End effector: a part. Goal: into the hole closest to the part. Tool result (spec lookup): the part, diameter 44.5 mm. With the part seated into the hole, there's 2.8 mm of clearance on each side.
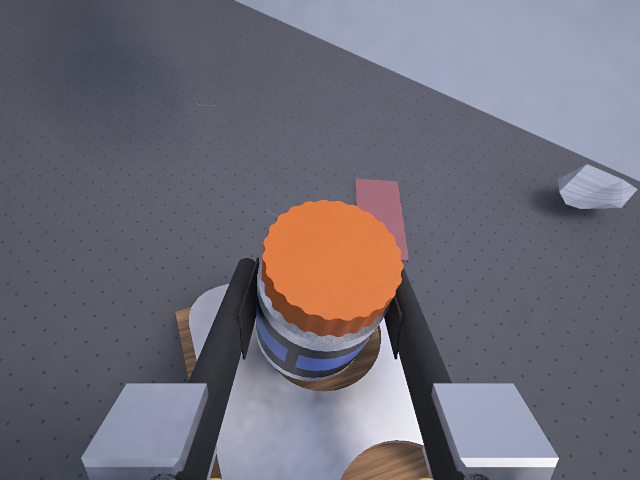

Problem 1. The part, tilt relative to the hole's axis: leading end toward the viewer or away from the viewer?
away
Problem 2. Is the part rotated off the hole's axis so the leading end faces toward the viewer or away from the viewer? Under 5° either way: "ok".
ok
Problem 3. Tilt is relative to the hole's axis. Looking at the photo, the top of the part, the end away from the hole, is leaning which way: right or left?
right
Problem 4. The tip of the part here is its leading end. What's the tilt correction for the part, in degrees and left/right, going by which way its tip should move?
5.4° right
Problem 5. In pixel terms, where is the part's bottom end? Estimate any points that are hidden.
[309, 327]
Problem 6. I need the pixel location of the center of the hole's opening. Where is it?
[322, 330]
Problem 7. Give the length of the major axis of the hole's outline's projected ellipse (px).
119 px
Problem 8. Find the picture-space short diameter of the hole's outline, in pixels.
109 px
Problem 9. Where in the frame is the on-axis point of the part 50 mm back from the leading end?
[330, 265]
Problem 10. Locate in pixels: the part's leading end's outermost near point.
[302, 376]
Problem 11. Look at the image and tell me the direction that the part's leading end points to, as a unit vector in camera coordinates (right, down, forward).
[-0.15, 0.57, 0.81]
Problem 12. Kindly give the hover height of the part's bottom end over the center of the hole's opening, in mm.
2.3 mm
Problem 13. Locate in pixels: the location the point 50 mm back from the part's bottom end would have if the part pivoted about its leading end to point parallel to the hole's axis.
[316, 256]
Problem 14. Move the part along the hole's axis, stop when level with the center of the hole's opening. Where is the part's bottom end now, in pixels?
[309, 330]
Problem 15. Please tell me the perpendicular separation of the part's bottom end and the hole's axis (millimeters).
5.5 mm
